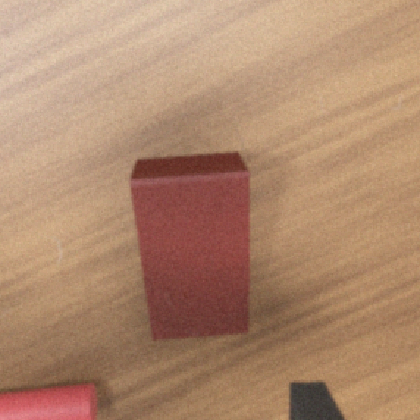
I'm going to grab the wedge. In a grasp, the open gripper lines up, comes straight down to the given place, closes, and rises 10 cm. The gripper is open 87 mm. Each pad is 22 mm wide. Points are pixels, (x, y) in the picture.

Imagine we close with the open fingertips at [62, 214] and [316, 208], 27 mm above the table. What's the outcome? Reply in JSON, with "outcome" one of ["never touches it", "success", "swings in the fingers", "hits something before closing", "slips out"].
{"outcome": "success"}
